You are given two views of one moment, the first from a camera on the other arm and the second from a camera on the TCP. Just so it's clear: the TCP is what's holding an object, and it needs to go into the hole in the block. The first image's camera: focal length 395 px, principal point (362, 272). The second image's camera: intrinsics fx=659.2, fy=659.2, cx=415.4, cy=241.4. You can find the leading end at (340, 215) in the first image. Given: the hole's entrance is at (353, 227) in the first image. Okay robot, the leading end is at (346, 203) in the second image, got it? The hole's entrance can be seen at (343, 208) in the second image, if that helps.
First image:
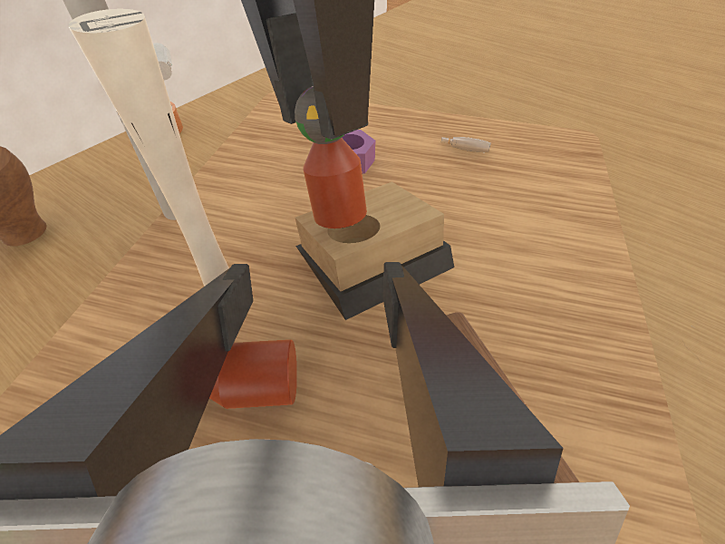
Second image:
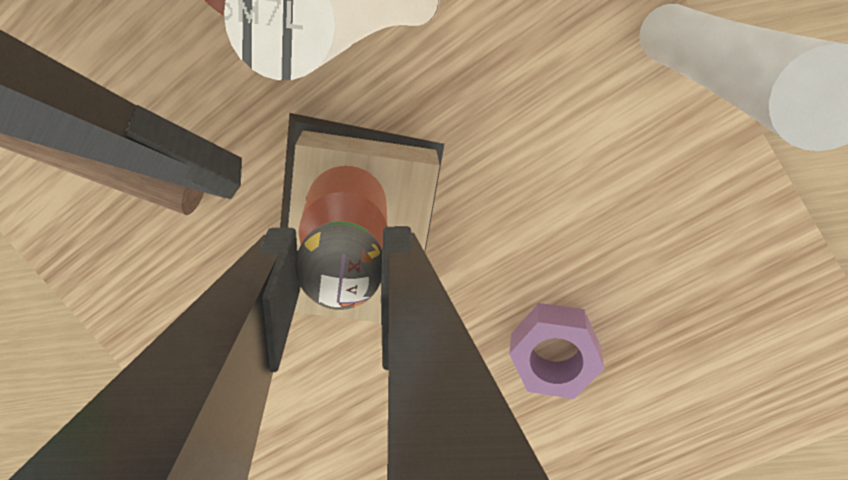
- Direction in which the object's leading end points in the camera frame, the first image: [0.12, 0.79, 0.61]
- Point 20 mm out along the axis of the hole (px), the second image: (340, 229)
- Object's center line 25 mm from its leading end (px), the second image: (343, 230)
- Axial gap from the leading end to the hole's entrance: 9.9 mm
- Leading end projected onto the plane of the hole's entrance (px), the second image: (348, 193)
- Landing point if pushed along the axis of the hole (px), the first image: (343, 231)
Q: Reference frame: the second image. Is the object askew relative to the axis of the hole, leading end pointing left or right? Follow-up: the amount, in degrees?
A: Left, 1 degree
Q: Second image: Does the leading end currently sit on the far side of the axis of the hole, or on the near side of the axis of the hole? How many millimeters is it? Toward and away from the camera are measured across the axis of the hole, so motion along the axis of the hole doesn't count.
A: Near side, 6.0 mm
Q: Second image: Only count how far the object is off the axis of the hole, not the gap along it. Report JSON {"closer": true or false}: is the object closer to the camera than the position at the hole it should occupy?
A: {"closer": true}
